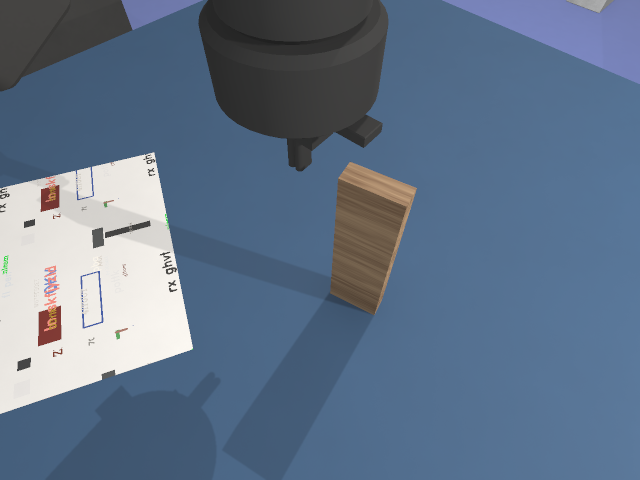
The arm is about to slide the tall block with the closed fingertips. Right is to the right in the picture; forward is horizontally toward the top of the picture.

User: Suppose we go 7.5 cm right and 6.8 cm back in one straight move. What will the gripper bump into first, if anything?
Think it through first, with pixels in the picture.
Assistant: Path of the gripper's tip: (300, 163) to (451, 266)
Height above the table: 11.4 cm to 11.4 cm
After 2.5 cm, a finger hits the tall block at (346, 166).
Answer: The tall block
